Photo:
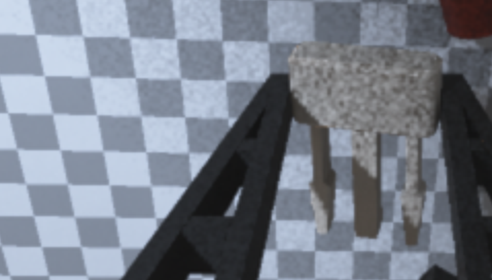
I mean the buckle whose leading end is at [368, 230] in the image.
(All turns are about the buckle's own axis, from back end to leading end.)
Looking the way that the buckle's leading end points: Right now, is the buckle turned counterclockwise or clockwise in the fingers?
Clockwise
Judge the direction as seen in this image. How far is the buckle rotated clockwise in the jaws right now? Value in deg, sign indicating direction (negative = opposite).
11.4
